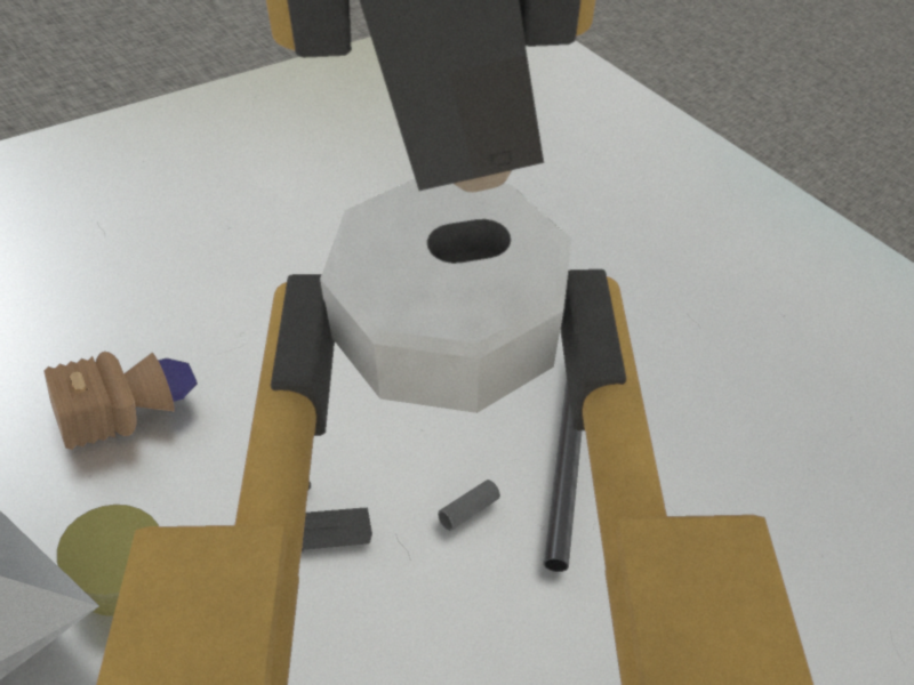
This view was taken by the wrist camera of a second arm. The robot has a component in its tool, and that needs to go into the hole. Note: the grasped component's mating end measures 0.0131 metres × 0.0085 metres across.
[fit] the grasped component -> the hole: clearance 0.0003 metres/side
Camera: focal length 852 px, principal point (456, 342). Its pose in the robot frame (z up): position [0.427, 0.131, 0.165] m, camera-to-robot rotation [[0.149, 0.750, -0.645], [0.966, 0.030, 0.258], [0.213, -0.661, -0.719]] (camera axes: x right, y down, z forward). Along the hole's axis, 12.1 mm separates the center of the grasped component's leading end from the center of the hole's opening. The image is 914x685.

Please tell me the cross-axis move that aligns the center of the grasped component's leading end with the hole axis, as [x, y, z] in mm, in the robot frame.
[0.4, -2.0, -0.5]
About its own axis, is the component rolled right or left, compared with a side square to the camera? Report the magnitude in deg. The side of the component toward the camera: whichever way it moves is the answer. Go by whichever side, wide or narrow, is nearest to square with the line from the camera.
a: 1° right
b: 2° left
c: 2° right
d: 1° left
b
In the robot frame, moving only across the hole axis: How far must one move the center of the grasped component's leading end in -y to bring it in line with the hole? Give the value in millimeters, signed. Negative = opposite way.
2.0
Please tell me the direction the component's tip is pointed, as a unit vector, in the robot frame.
[0.00, 0.41, -0.91]
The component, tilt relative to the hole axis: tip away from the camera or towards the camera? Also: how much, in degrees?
towards, 1°
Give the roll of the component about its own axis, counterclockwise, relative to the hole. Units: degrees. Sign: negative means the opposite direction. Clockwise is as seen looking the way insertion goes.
-7
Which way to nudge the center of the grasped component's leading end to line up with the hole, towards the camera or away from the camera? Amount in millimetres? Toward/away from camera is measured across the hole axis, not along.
towards, 0.8 mm
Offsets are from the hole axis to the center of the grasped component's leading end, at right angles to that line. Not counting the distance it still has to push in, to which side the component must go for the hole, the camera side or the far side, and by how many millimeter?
To the camera side, 0.8 mm.
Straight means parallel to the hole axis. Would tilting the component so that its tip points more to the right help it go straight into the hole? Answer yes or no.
no
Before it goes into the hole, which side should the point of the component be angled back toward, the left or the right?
It should be angled back toward the left.
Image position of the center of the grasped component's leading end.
(483, 180)
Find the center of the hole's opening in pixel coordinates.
(469, 240)
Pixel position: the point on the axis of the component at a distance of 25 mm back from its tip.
(449, 30)
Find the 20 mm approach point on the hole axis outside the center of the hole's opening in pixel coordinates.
(471, 140)
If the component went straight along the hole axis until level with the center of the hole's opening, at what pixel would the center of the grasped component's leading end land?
(481, 237)
